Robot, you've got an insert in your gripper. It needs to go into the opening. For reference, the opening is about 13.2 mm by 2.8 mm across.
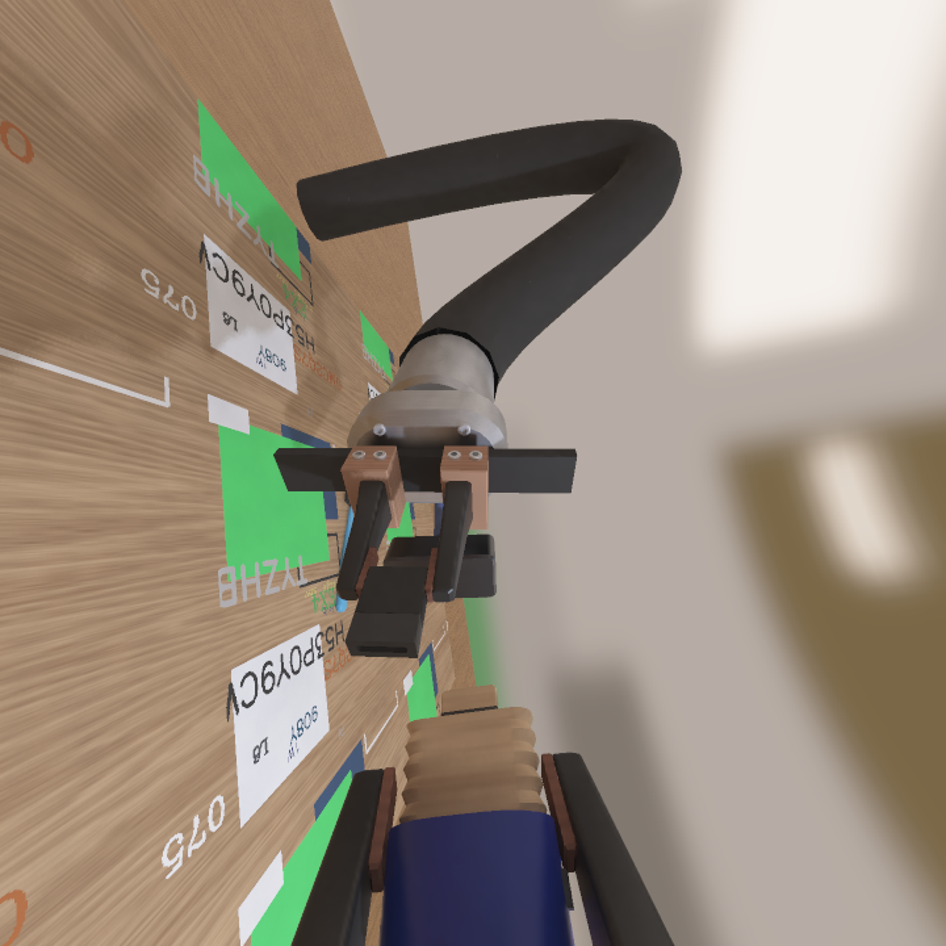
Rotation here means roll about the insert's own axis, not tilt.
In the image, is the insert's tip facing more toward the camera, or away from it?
Away
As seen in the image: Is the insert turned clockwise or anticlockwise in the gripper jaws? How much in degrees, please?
Anticlockwise, 10°
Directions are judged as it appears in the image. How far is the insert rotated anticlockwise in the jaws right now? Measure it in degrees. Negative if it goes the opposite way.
+10
